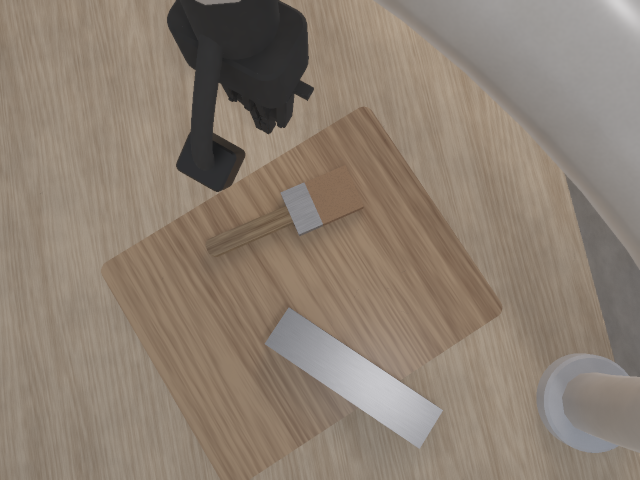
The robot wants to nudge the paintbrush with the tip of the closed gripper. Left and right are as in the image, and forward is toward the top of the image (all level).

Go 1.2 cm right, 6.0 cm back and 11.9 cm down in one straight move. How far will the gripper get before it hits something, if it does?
About 8.5 cm
